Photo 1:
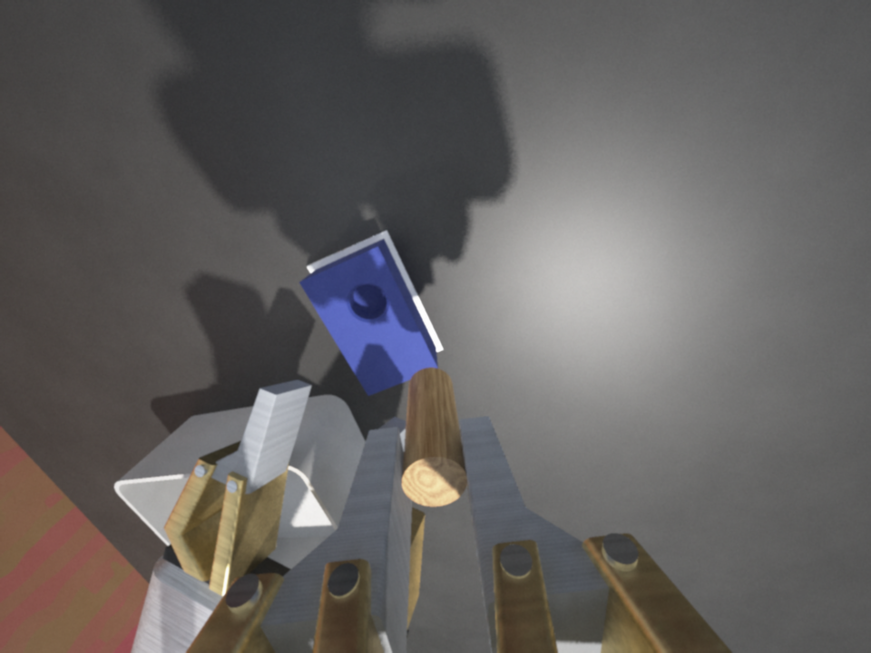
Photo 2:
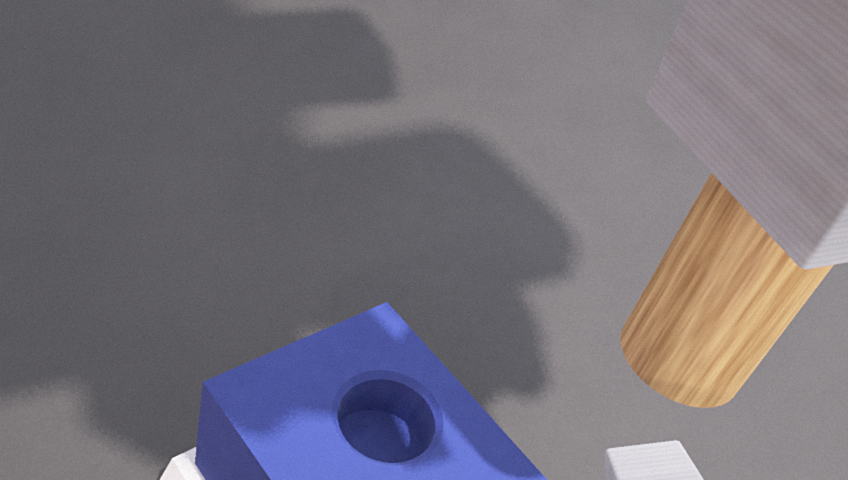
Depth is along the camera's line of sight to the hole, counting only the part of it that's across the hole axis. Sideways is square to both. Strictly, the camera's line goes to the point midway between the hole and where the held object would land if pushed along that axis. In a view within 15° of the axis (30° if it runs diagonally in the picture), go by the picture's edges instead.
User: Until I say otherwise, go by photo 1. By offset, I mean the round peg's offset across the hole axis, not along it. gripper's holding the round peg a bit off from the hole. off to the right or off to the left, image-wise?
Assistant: to the right

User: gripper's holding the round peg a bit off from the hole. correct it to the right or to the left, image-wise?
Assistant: to the left

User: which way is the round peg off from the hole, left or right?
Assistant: right

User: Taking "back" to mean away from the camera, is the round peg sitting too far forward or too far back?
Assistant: too far back
